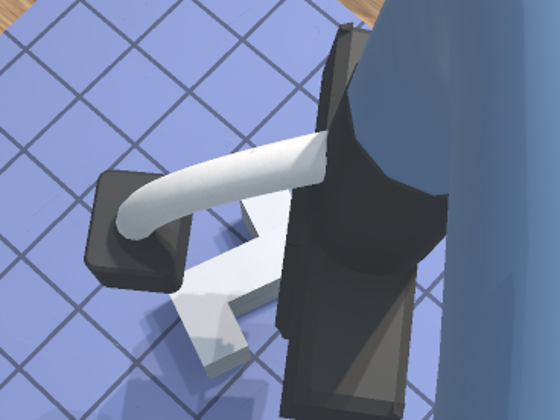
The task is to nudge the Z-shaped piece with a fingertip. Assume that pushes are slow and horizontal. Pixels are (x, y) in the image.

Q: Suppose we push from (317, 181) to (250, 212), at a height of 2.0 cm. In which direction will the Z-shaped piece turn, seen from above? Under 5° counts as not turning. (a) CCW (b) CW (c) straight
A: a
